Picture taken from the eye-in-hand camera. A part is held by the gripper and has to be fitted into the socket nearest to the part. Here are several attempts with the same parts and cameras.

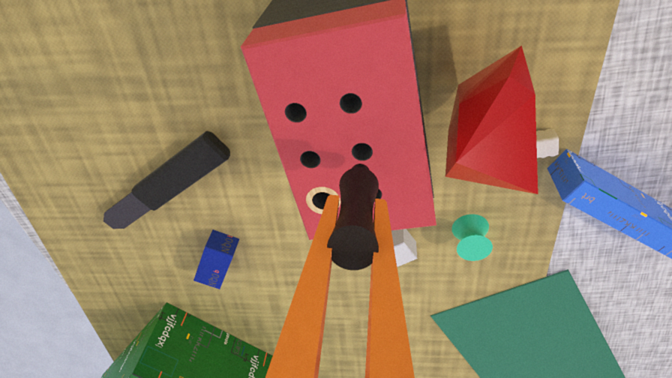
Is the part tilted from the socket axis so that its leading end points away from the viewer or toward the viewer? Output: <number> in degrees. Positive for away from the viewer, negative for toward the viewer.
13
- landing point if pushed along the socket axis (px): (361, 160)

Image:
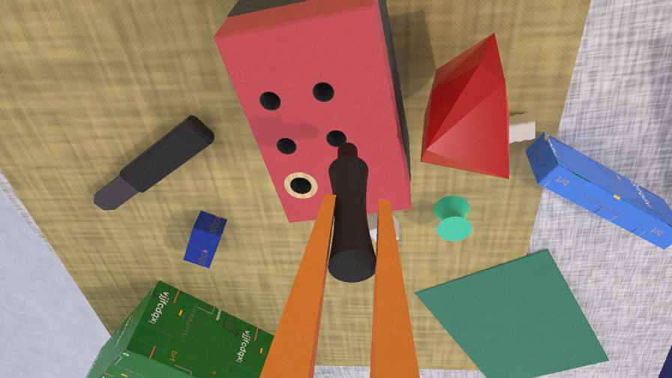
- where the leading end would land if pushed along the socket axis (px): (349, 131)

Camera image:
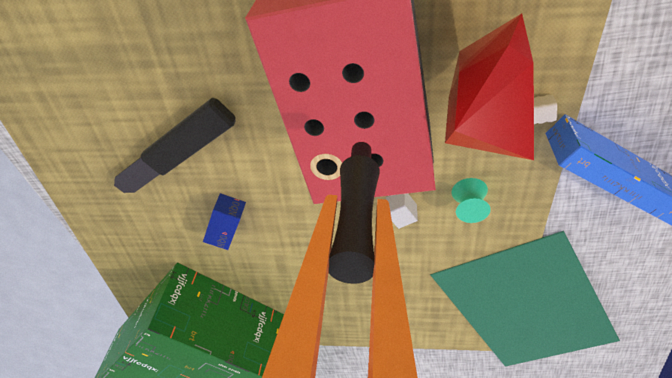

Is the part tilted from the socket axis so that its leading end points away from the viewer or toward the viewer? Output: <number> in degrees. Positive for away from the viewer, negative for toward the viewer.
0
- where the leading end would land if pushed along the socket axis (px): (364, 120)

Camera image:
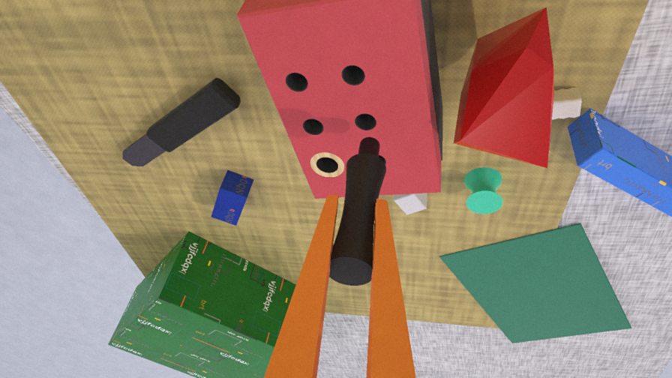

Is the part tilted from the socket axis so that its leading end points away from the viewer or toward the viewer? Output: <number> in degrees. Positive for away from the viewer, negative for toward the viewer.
2
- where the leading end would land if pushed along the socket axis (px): (372, 127)

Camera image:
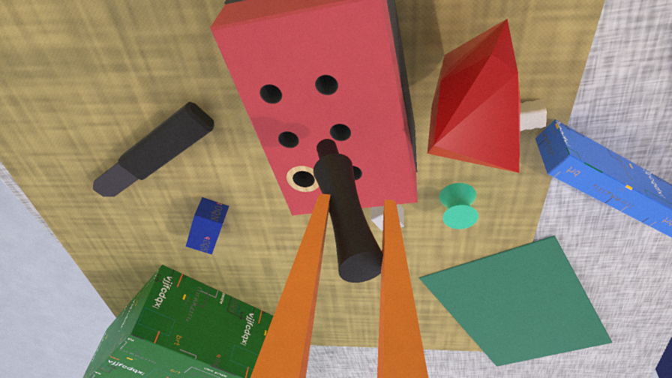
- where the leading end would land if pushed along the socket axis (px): (328, 131)
